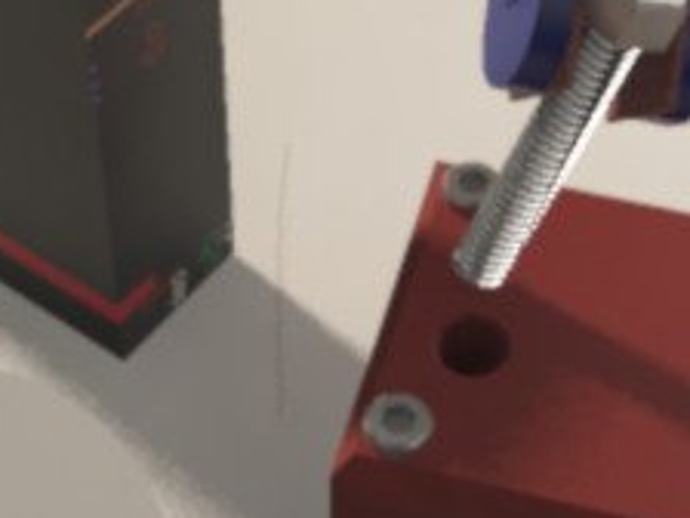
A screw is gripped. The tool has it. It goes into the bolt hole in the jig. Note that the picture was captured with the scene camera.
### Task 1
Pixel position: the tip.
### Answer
[478, 267]
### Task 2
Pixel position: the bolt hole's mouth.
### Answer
[471, 345]
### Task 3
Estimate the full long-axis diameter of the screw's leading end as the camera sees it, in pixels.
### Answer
55 px
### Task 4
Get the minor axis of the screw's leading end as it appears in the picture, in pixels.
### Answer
38 px
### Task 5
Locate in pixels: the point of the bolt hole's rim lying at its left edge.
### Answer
[435, 342]
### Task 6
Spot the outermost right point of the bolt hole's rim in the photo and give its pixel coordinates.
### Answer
[506, 347]
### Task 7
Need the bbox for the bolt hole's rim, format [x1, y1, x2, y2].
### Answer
[436, 317, 506, 374]
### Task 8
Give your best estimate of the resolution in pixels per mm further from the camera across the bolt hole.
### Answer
8.0
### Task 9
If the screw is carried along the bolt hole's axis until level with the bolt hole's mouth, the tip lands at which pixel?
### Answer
[477, 282]
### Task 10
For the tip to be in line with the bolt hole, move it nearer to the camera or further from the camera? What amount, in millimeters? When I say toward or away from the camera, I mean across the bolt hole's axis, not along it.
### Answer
nearer, 8.2 mm
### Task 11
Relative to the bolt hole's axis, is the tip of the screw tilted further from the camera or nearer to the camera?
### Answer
nearer
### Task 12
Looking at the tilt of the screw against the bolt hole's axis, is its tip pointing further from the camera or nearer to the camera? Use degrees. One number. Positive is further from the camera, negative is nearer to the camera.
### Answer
-4
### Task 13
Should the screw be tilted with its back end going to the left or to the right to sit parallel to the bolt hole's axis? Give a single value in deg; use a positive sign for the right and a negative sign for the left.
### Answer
-19
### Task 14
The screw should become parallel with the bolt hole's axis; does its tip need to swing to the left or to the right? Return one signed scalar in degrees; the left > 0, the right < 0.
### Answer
-19
